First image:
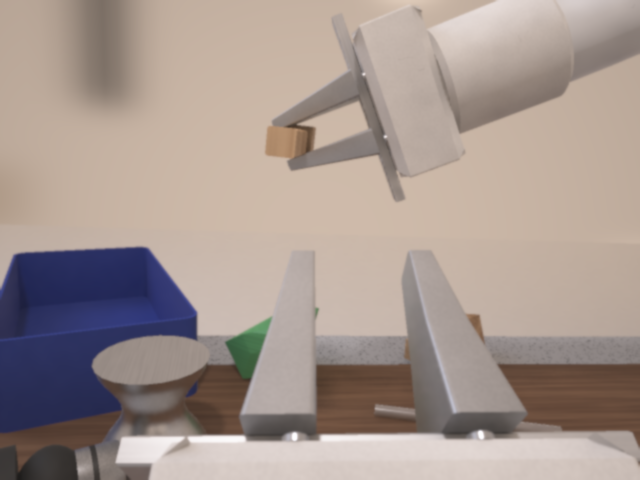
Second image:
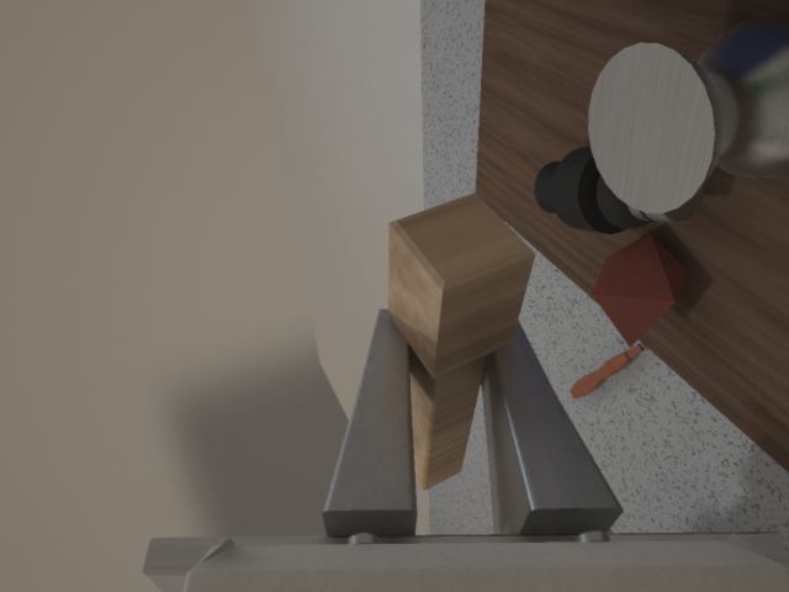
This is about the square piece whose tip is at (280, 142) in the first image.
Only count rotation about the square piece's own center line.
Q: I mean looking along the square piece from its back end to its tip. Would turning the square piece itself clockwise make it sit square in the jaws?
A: Yes
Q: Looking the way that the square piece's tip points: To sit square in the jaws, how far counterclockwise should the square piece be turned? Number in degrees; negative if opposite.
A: -27.3
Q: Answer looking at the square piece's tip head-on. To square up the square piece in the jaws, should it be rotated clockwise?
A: No
